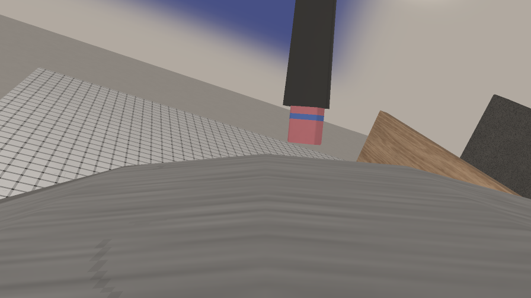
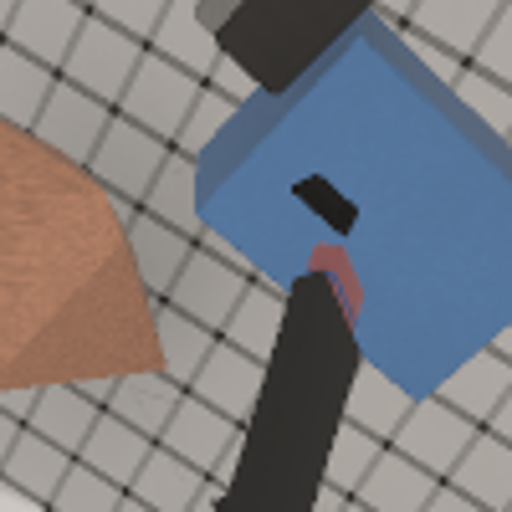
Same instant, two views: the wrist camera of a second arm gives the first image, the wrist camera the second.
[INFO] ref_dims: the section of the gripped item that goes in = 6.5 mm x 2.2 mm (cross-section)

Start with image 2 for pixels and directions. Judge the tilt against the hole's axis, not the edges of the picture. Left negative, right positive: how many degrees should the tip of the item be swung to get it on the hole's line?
-13.7°
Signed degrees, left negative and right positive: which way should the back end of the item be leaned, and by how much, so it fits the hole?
+13.7°
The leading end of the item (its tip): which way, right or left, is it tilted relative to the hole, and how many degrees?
Right, 13.7°
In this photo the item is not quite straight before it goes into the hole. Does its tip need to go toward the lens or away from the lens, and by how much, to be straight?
Away from the lens, 3.5°
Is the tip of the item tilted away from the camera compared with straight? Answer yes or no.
no
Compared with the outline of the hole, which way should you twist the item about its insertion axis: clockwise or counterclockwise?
Twist it counterclockwise.
